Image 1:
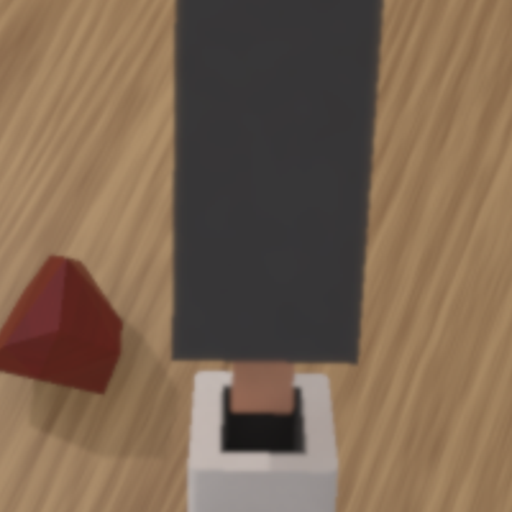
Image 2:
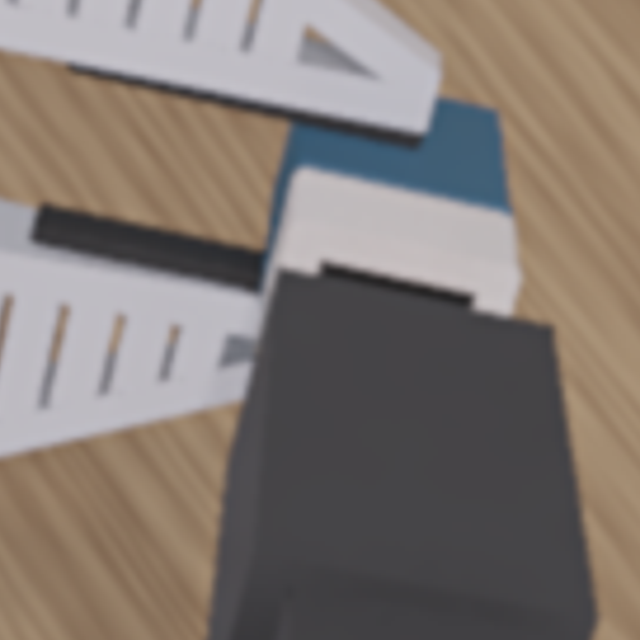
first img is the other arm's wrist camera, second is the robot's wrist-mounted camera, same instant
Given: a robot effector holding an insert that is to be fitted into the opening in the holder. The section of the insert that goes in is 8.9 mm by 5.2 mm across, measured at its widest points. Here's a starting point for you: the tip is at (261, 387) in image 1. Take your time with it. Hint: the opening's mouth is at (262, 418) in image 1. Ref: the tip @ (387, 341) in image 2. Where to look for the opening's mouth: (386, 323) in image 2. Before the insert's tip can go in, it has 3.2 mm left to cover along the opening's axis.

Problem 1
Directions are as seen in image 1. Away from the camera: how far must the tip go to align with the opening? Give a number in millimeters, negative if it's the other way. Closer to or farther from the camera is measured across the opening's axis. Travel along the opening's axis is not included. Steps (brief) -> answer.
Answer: Image 1: tip at (261, 387), opening at (262, 418)
Image 2: tip at (387, 341), opening at (386, 323)
Let g be the gap along the axis, d the offset away from image 1's camera, and s the offset to the right in image 1
s ≈ -0.2 mm
In image 1 it looks 2.7 mm out along the axis: 0.85 g + 0.53 d = 2.7
In image 2 it looks 0.1 mm across the axis (right is positive): 0.96 d - 0.27 s = 0.1
Solving: g = 3.1 mm, d = 0.0 mm
So: 0.0

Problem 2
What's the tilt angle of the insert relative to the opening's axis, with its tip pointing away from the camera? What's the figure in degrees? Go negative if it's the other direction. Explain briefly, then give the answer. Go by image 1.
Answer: If it were straight, the insert would be seen about 60° from end-on
It's seen about 60° from end-on
Its rear end leans 60 - 60 = 0°
So: 0

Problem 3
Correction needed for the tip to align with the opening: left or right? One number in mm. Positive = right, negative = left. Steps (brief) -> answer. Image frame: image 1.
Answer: Tip at (261, 387), opening at (262, 418)
Gap along the axis ≈ 3.2 mm
Pushed straight in, it lands at (260, 418)
Its miss has a component of 2.6 px left
Scale that way ≈ 11.26 px/mm
Offset = 2.6 / 11.26 = 0.2 mm
So: 0.2
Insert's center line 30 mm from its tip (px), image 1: (274, 57)
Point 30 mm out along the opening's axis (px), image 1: (275, 96)
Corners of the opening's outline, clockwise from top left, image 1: (227, 388), (296, 389), (300, 451), (225, 449)
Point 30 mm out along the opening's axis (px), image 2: (386, 559)
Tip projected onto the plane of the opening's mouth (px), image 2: (387, 320)

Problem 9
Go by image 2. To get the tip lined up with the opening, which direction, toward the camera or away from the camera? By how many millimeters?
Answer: Away, 0.2 mm
